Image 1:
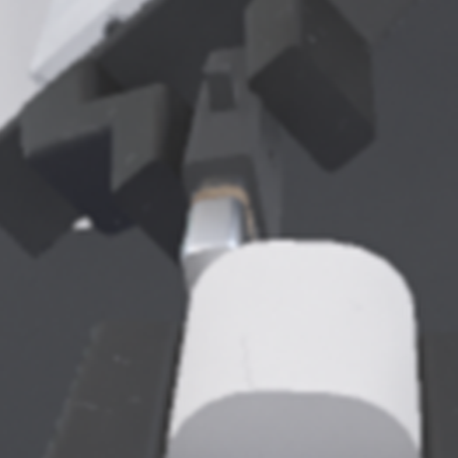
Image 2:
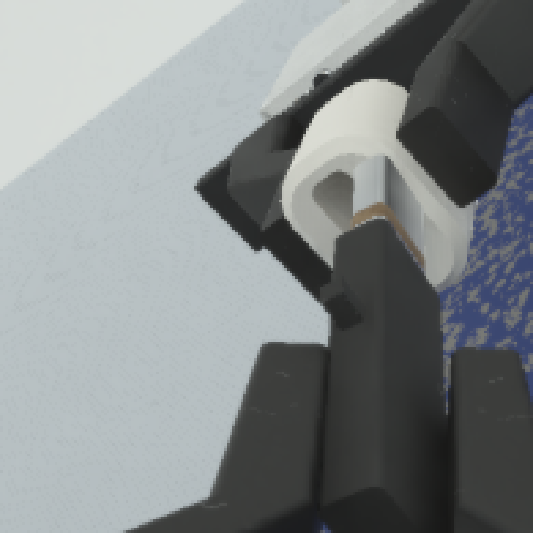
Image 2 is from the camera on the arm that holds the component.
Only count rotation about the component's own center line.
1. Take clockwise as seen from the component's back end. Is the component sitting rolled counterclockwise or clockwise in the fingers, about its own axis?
Counterclockwise
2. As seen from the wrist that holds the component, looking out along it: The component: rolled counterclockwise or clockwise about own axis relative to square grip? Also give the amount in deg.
Counterclockwise, 31°
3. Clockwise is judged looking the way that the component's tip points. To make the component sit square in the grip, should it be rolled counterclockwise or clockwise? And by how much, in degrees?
Clockwise, 31°
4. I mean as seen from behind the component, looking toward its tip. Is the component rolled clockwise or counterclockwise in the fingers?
Counterclockwise
